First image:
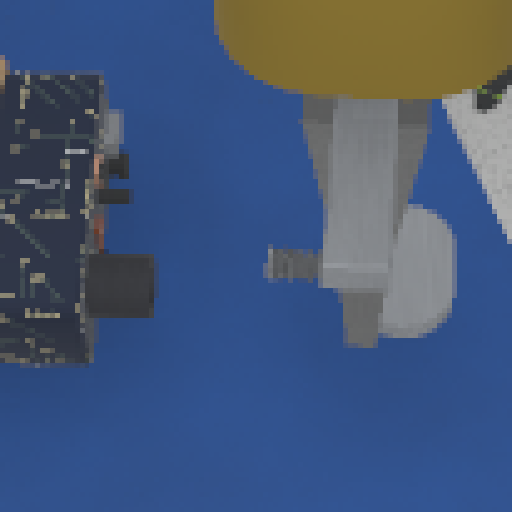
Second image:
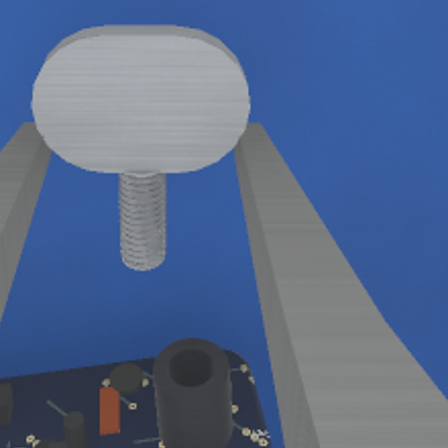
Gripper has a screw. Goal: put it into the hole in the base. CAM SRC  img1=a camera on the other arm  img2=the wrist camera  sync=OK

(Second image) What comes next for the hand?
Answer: Swing the screw's tail end 4° to the left and 3° away from the viewer, pivoting on its leading end. Shift the screw 6.8 mm to the right. Then guide it straight in.
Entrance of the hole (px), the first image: (153,286)
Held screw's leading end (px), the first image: (268,263)
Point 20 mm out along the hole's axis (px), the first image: (243,288)
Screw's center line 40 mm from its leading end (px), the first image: (447,272)
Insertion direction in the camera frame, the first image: [-1.00, -0.02, 0.01]
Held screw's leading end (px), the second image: (143,255)
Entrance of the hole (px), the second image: (191,367)
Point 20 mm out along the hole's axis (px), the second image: (184,278)
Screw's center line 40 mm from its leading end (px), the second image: (141,40)
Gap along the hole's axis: 25.5 mm
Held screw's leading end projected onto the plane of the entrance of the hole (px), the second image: (155,371)
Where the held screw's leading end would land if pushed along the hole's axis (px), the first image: (155,260)
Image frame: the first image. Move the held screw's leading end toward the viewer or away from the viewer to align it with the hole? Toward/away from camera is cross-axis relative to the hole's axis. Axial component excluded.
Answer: Toward
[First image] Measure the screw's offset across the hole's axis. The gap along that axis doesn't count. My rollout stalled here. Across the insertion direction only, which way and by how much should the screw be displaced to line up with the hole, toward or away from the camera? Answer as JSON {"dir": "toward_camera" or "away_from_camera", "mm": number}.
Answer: {"dir": "toward_camera", "mm": 3.5}
